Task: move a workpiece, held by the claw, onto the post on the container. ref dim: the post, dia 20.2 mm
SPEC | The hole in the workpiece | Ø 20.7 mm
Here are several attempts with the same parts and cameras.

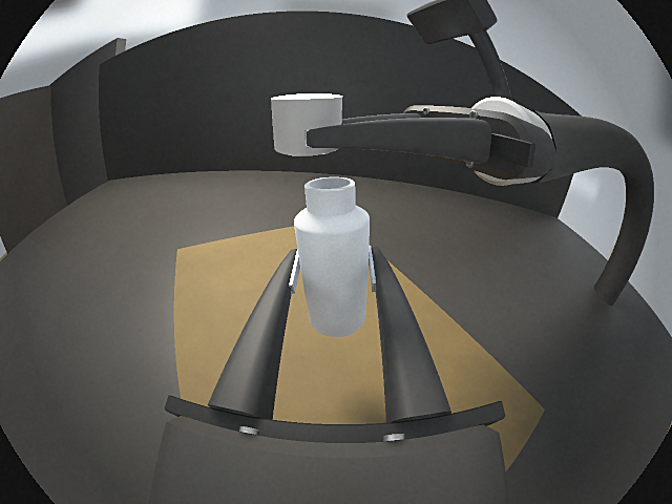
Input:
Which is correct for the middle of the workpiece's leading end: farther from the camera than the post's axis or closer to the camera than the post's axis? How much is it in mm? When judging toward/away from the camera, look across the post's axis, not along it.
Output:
Farther, 2.1 mm
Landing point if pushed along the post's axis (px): (310, 183)

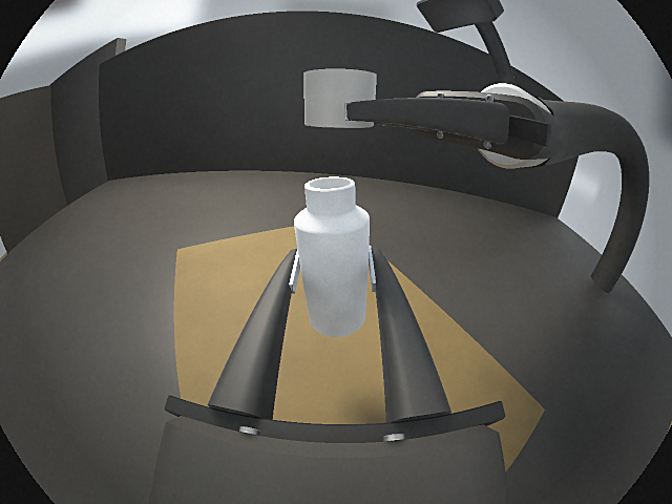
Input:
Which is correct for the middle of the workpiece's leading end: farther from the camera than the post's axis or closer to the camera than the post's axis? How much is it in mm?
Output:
Closer, 0.1 mm
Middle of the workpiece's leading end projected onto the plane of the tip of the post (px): (341, 182)

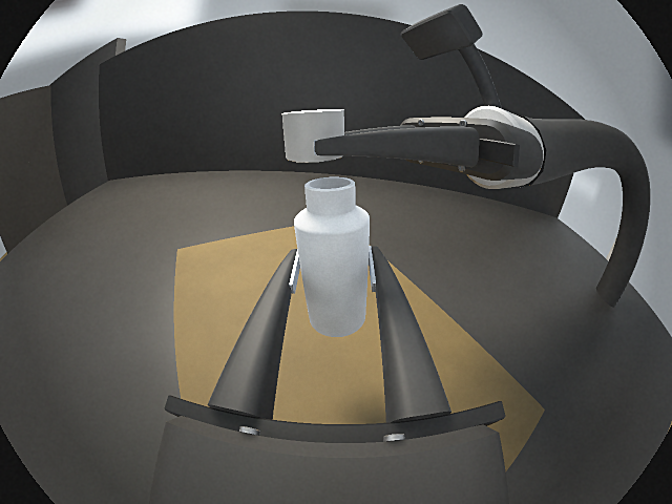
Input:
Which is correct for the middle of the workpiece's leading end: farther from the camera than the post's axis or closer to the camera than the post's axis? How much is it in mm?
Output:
Farther, 12.9 mm
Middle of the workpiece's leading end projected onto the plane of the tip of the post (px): (316, 176)

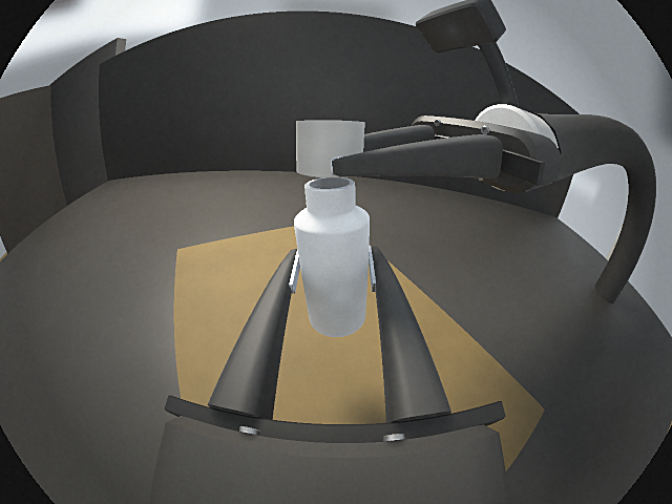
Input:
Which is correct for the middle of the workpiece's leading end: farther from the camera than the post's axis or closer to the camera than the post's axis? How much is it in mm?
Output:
Closer, 0.1 mm
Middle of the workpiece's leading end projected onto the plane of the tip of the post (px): (330, 182)
